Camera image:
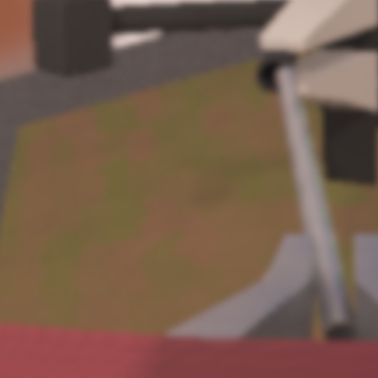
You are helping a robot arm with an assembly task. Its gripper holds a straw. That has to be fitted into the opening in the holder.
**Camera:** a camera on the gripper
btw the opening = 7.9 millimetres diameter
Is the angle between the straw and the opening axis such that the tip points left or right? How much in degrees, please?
Left, 8°

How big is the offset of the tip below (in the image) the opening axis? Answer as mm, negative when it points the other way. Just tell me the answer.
-1.7

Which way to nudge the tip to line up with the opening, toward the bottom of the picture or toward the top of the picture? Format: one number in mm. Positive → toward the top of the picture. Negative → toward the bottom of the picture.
-1.7

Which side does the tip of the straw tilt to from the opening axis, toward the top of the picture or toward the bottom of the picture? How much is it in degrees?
Up, 8°

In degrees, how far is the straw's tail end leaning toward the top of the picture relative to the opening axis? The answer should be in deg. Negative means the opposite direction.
-8

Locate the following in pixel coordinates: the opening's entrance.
(273, 75)

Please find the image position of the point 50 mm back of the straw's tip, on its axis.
(303, 157)

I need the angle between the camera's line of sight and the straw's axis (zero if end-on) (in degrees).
21°

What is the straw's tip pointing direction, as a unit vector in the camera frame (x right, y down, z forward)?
[-0.09, -0.39, 0.92]

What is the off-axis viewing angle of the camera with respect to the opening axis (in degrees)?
13°

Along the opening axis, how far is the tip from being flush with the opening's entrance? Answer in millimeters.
Hard to tell from nearly end-on: probably 1 to 25 mm. A side view would help.

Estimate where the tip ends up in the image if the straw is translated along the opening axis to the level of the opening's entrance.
(288, 69)

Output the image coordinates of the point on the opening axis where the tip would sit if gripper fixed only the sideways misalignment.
(270, 82)

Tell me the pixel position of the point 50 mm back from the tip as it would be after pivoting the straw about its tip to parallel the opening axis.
(270, 126)
